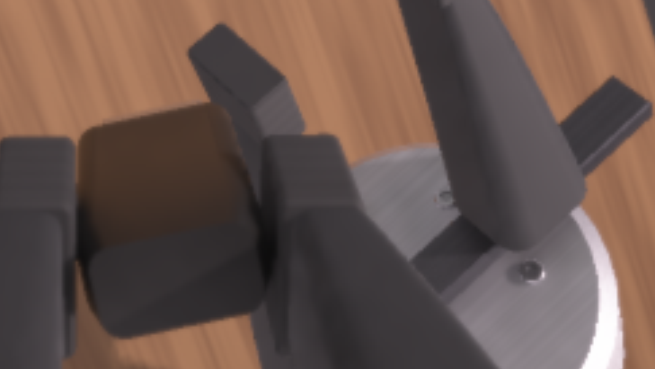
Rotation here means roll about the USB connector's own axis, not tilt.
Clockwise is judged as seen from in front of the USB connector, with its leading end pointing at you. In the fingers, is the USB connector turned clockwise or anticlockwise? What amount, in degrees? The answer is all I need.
Clockwise, 12 deg
